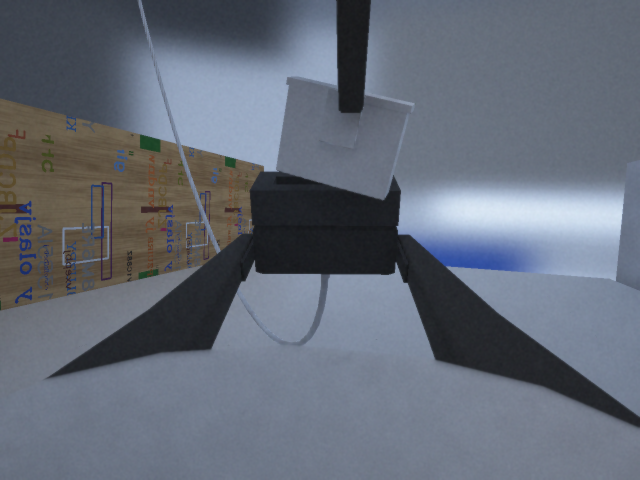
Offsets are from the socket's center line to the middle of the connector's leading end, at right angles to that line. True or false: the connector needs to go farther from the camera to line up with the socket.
True

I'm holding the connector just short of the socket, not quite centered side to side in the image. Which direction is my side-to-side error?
Rightward.

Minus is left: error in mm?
2.1 mm

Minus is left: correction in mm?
-2.1 mm

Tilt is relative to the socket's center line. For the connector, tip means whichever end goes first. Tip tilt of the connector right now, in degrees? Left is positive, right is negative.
+11°

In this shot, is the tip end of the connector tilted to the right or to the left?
It's tilted to the left.

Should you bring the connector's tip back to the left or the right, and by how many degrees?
The right, 11°
